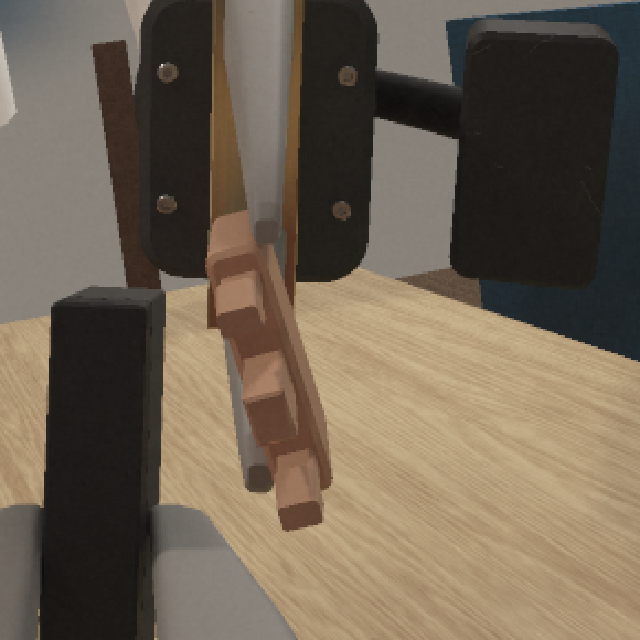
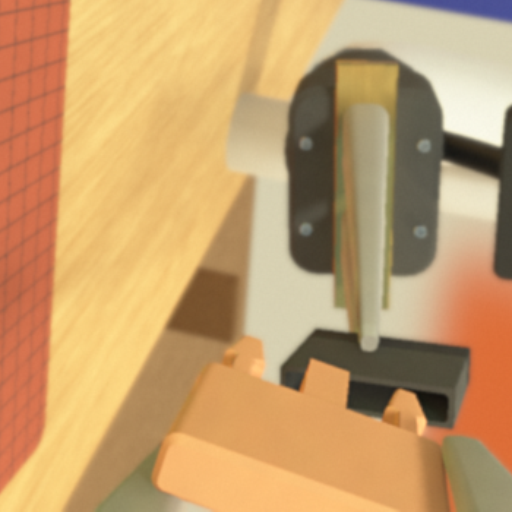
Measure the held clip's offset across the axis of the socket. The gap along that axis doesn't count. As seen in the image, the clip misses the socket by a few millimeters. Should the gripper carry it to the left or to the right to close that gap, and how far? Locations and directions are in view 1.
To the left, 16.6 mm
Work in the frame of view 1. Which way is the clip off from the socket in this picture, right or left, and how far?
Right, 16.6 mm
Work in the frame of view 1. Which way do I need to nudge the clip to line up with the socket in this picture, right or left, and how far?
Left, 16.6 mm
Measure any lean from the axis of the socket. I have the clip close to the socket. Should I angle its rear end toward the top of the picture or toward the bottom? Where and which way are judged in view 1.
Bottom
